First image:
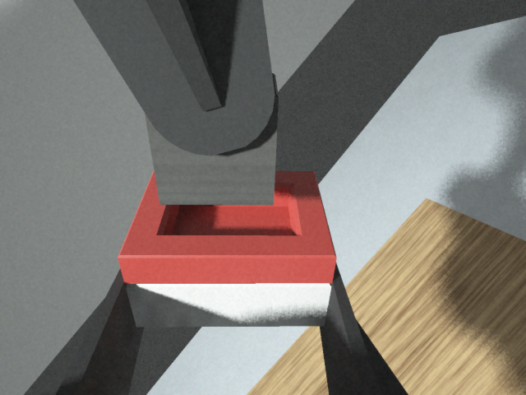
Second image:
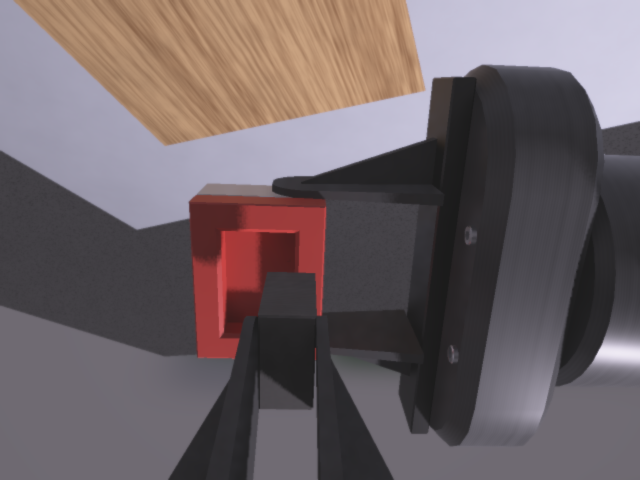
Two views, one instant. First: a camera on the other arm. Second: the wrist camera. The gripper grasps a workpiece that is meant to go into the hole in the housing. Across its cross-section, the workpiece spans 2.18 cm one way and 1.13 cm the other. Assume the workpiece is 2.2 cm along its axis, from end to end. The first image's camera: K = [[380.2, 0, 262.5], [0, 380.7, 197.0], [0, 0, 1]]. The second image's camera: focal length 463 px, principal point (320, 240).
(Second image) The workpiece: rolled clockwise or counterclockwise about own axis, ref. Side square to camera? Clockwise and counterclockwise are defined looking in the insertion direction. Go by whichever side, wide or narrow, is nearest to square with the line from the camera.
Counterclockwise

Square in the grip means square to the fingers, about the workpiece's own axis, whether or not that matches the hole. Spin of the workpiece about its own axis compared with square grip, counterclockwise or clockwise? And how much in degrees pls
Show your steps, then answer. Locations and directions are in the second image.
Across its leading end, its midline runs from (267, 312) to (313, 313)
Square in the fingers, that would run from (267, 313) to (313, 312)
So it's rolled about 2° clockwise
Answer: Clockwise, 2°

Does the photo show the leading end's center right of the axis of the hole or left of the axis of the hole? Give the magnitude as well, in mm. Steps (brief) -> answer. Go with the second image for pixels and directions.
Leading end at (290, 313), hole at (258, 286)
Gap along the axis ≈ 10.9 mm
Pushed straight in, it lands at (292, 293)
Its miss has a component of 35.0 px right
Scale that way ≈ 3.78 px/mm
Offset = 35.0 / 3.78 = 9.3 mm
Answer: Right, 9.3 mm

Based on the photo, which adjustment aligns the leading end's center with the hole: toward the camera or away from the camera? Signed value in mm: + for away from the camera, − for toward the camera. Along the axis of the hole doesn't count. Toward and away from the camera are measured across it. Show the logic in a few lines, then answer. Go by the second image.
The second image: leading end at (290, 313), hole at (258, 286)
The first image: leading end at (219, 189), hole at (231, 206)
Let g be the gap along the axis, d the offset away from the second image's camera, and s the offset to the right in the second image
s ≈ 9.2 mm
In the second image it looks 4.4 mm out along the axis: 0.42 g + 0.9 d - 0.08 s = 4.4
In the first image it looks 3.5 mm out along the axis: 0.81 g + 0.12 d - 0.58 s = 3.5
Solving: g = 10.8 mm, d = 0.7 mm
Answer: -0.7
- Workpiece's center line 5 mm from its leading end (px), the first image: (218, 168)
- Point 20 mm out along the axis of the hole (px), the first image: (229, 129)
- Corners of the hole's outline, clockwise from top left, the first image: (176, 184), (290, 185), (296, 232), (162, 232)
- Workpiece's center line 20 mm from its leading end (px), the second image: (287, 359)
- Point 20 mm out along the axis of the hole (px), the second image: (248, 323)
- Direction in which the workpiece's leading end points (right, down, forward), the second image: [-0.02, -0.32, 0.95]
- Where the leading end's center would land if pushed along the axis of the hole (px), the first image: (221, 230)

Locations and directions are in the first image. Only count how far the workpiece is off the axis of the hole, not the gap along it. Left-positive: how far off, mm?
2.6 mm

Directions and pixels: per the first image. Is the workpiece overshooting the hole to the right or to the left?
left

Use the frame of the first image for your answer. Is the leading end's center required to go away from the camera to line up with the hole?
Yes

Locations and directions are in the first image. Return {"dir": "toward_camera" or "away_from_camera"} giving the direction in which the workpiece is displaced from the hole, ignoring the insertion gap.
{"dir": "toward_camera"}
